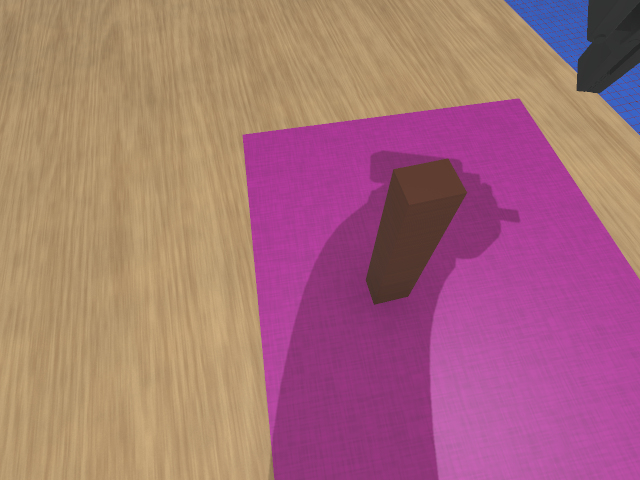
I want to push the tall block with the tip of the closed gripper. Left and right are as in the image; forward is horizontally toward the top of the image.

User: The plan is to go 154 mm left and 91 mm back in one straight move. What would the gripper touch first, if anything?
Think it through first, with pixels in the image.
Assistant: Path of the gripper's tip: (588, 76) to (329, 204)
Height above the table: 109 mm to 109 mm
After 118 mm, a finger hits the tall block at (448, 159).
Answer: The tall block
